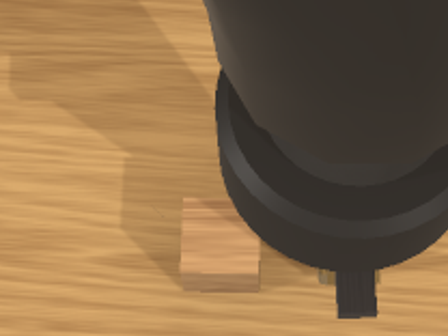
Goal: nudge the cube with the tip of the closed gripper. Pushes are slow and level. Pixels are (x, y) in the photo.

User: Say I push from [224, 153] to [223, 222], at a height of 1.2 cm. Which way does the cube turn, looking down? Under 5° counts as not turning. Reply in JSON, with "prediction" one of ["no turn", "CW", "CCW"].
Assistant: {"prediction": "no turn"}
